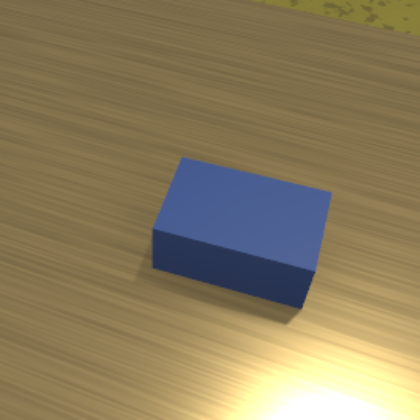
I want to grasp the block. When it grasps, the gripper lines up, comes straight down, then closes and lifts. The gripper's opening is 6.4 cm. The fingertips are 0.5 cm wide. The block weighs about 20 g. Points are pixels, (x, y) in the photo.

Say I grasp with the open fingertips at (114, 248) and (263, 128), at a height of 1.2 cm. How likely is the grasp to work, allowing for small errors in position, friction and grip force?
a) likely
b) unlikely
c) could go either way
b
